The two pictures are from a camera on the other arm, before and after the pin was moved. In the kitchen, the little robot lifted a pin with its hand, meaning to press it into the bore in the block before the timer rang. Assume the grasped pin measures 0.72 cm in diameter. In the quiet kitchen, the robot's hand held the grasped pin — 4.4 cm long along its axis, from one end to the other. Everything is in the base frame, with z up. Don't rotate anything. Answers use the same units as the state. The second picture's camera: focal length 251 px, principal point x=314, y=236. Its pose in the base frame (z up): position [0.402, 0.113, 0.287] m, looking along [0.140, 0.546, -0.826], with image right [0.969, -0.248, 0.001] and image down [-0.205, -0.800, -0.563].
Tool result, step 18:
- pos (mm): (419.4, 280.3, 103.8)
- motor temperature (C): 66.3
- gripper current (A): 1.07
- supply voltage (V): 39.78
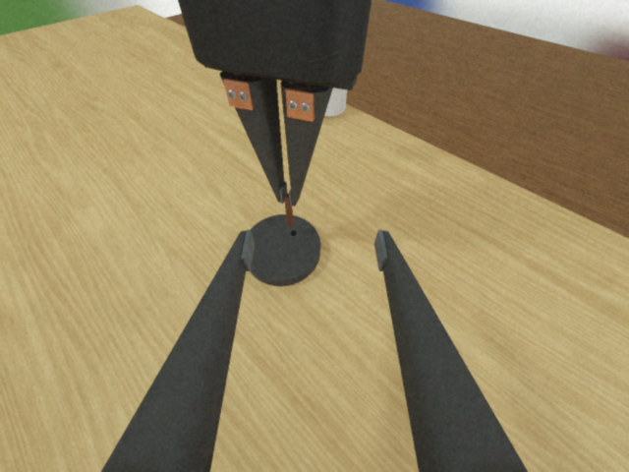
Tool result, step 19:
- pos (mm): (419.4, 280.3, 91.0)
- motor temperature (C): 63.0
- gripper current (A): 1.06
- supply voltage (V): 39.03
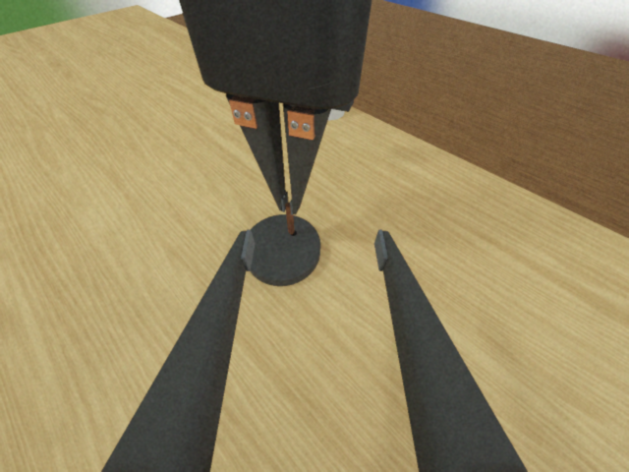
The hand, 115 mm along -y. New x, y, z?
(419.4, 165.3, 91.0)
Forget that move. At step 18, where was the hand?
(419.4, 280.3, 103.8)
